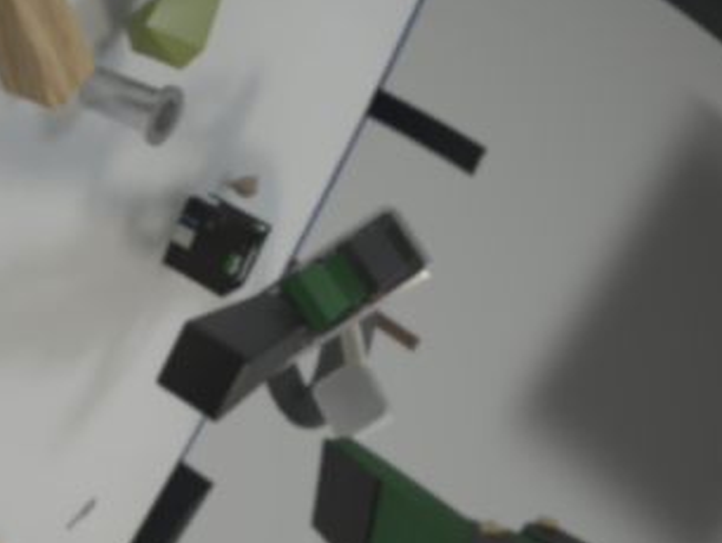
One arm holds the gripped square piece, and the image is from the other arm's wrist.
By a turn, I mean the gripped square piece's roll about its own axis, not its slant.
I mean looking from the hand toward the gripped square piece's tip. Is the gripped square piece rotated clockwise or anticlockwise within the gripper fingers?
Clockwise
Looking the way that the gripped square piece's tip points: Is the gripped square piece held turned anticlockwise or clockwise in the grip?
Clockwise
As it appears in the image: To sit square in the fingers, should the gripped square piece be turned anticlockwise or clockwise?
Clockwise
